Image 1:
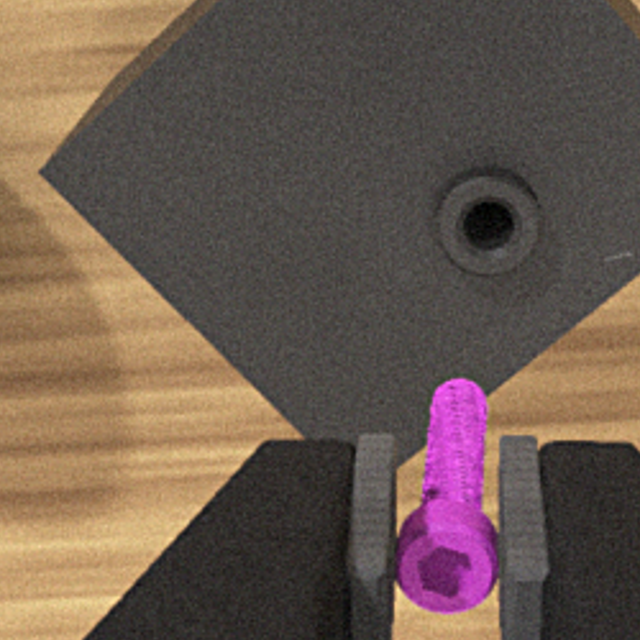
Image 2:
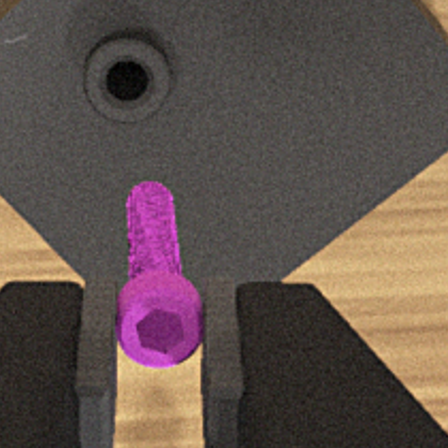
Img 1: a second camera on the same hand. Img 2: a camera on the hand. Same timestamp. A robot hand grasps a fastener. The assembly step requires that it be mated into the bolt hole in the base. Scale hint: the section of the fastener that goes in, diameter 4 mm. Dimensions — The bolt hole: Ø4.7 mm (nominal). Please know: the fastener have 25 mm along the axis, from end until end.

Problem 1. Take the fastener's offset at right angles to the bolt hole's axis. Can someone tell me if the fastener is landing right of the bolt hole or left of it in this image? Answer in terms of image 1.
It's landing left of it.
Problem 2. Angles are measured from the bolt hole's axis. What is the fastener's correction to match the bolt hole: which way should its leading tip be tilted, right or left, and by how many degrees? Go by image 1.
Left, 2 degrees
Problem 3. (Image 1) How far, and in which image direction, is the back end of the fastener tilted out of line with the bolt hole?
2° to the left
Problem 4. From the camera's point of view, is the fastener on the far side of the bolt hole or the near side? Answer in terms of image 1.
The far side
